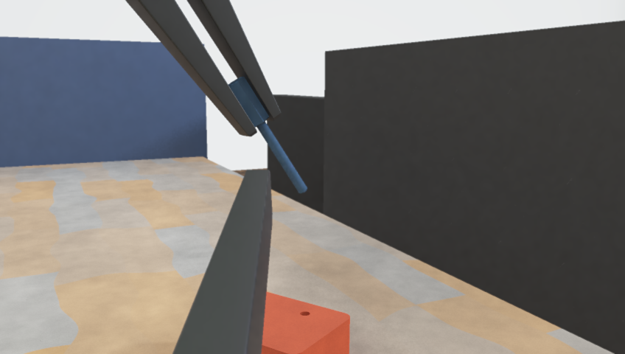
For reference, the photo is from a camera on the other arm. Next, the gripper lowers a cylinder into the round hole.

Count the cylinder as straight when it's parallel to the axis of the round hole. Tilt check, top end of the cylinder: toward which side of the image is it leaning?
Left
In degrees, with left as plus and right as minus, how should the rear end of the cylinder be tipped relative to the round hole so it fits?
-31°
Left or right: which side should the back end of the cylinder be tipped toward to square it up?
Right
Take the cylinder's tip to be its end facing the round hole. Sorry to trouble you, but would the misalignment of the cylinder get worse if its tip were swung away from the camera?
Yes
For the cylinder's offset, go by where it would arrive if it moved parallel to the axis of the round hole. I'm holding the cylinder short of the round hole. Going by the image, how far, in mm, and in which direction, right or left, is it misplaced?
1 mm, left
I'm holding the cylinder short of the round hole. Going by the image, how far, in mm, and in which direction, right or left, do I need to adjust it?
1 mm, right
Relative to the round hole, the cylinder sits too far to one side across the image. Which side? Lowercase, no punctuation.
left
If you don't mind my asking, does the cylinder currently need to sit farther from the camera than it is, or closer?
closer
